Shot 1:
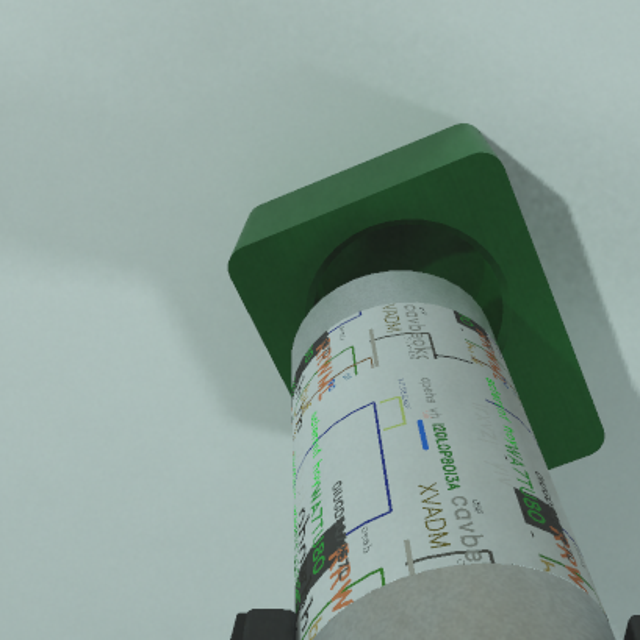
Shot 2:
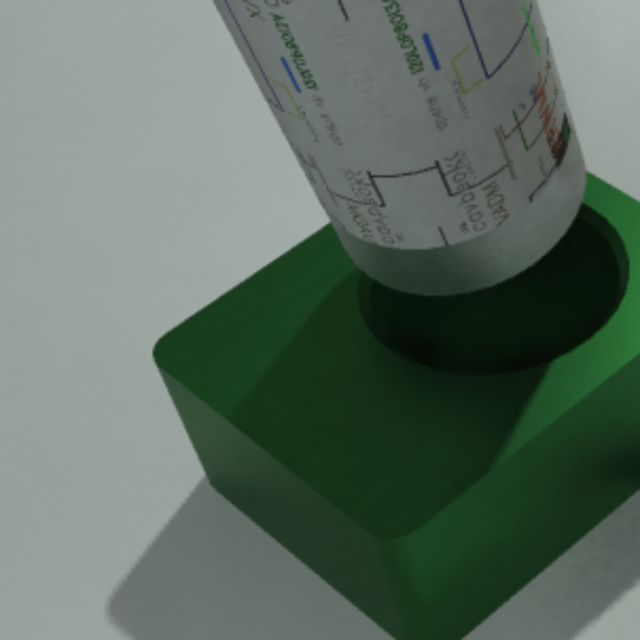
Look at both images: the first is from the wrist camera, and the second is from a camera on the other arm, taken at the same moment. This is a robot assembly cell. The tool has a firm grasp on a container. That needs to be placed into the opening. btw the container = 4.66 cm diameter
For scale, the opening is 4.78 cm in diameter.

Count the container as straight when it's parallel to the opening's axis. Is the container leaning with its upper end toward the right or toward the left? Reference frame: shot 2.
Its upper end is leaning toward the left.
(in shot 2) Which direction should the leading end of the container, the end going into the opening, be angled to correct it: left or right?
left
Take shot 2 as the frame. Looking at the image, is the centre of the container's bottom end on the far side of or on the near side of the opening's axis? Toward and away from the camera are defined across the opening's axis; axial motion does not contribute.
Far side
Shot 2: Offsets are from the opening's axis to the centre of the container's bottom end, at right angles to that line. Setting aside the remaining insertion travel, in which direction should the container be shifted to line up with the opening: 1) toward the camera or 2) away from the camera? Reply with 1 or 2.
1
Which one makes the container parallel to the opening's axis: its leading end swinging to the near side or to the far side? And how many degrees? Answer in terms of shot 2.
7.0 deg to the near side
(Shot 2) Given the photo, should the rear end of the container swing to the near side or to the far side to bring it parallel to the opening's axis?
Far side
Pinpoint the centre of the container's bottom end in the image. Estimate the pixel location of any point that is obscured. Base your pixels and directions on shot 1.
(392, 352)
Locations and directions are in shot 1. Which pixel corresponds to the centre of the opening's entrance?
(408, 317)
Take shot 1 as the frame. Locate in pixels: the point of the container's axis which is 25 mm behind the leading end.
(406, 425)
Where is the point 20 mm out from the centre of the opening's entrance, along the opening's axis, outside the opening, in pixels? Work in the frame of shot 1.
(413, 354)
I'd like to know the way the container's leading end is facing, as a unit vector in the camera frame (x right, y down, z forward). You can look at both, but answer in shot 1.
[-0.11, -0.45, 0.88]
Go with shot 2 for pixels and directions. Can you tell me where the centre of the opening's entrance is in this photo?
(493, 276)
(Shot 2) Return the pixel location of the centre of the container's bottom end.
(463, 199)
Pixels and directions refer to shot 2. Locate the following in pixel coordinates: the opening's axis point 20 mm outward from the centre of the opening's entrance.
(477, 192)
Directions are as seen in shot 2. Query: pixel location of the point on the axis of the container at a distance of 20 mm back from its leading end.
(431, 120)
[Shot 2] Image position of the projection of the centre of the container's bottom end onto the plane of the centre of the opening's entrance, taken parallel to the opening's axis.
(476, 263)
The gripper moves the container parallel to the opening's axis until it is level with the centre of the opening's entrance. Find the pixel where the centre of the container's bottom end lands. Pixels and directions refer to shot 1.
(389, 323)
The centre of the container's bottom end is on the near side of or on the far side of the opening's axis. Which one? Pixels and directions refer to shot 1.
Far side
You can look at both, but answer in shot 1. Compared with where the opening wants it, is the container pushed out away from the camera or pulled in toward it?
Pushed out
